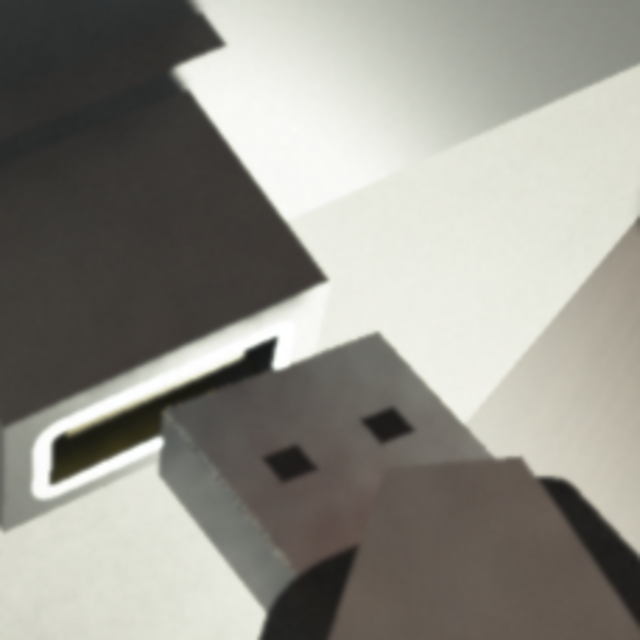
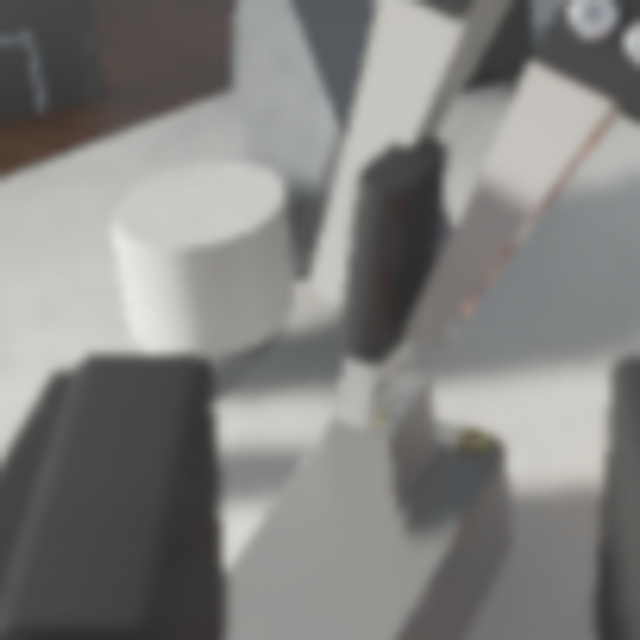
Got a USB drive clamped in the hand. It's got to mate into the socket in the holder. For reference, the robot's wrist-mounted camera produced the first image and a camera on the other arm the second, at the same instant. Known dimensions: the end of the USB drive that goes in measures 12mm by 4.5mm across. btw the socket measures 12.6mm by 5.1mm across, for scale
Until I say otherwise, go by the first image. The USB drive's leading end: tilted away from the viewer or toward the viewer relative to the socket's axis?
Away

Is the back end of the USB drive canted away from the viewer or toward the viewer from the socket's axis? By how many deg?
10° toward

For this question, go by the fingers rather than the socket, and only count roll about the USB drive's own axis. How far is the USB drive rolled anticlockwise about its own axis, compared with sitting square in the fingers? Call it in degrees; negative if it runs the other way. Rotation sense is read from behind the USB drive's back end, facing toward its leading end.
-6

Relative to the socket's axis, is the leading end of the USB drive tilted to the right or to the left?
Left

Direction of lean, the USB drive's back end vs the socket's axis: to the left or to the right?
Right

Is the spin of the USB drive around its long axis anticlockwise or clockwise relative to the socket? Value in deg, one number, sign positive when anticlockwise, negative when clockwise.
-6

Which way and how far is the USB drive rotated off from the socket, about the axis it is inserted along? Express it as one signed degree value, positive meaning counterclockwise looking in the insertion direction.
-6°
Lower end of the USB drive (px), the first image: [266, 400]
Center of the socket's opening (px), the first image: [163, 410]
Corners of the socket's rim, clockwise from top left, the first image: [49, 435], [282, 329], [270, 386], [46, 490]
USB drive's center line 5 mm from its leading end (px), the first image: [324, 468]
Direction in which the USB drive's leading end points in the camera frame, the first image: [-0.49, -0.68, 0.55]
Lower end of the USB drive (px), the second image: [373, 404]
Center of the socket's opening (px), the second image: [379, 401]
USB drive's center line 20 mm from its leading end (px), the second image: [388, 286]
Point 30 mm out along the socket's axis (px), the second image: [360, 214]
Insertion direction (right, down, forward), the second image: [0.04, 0.84, 0.54]
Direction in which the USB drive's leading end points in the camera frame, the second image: [-0.15, 0.80, 0.58]
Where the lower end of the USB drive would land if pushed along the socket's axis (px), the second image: [374, 418]
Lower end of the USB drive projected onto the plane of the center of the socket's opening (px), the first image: [241, 363]

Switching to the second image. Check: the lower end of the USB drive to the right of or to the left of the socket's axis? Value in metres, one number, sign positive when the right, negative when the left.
-0.0009

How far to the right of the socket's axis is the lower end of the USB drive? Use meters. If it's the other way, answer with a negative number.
-0.0009

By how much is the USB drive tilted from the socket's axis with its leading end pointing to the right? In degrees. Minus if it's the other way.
-10
